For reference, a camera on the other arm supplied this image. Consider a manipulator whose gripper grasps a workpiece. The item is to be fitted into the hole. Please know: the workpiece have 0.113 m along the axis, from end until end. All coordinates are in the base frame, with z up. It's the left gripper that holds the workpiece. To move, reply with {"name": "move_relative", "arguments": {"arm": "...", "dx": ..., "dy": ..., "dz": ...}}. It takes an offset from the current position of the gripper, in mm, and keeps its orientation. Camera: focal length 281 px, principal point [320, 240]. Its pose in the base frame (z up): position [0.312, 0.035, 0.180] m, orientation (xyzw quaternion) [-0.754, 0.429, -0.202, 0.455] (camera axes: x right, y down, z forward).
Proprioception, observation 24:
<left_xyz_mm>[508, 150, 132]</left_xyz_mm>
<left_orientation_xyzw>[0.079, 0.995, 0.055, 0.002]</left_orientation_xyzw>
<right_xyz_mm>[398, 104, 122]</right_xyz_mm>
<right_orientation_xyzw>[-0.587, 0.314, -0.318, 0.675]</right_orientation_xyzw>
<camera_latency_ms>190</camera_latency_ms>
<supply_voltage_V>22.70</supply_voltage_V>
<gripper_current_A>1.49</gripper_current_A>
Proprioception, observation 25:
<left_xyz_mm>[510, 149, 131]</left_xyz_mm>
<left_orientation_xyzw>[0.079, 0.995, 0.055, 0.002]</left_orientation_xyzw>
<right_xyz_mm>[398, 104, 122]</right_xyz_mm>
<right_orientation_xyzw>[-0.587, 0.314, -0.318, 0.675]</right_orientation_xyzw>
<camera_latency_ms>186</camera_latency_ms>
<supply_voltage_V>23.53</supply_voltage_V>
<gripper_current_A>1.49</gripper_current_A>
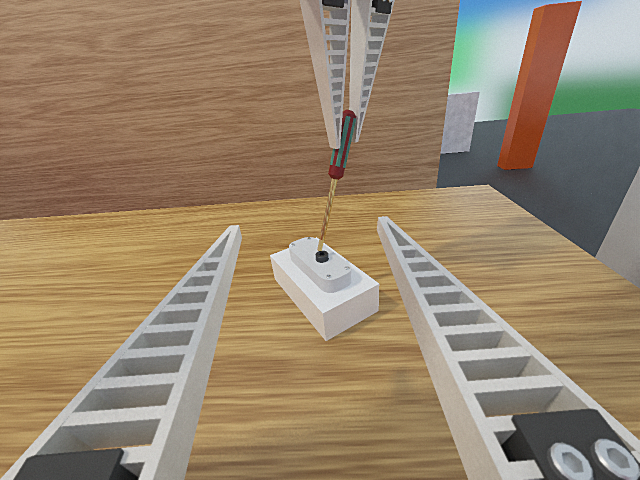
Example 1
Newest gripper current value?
1.49 A
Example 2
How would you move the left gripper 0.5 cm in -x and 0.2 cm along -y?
{"name": "move_relative", "arguments": {"arm": "left", "dx": -5, "dy": -2, "dz": 0}}
